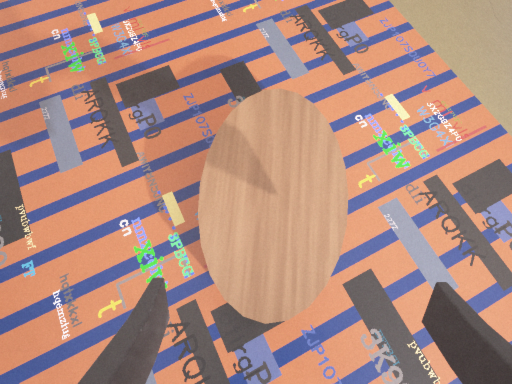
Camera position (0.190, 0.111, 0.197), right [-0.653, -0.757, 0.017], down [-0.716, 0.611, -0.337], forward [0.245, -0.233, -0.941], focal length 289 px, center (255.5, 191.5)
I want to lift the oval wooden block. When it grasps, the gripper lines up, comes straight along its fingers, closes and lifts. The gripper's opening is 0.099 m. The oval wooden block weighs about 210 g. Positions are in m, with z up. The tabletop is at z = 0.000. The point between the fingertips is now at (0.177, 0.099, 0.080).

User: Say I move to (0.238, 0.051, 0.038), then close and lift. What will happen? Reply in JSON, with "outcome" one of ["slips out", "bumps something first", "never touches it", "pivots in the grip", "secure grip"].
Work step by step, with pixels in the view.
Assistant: Open fingertips: (193, 160) and (356, 164)
Their height above the table: 0.038 m
Way in: clear.
The fingers overlap it by 0.005 m from their tips.
Width at the pads: 0.088 m
Once gripped, the pads press on it about 5° from head-on.
Weight: about 210 g
Center of mass: (272, 198)
The pads can hold that.
Answer: {"outcome": "secure grip"}

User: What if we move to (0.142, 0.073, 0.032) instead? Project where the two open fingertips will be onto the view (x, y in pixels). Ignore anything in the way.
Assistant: (272, 316) and (458, 318)

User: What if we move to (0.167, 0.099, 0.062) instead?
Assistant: (191, 316) and (421, 319)
